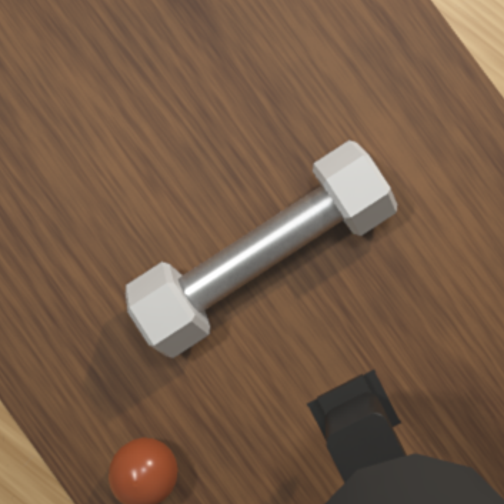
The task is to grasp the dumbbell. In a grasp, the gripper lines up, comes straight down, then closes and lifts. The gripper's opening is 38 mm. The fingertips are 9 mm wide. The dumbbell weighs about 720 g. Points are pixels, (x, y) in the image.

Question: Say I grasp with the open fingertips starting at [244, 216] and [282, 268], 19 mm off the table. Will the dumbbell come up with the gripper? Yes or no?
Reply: Yes
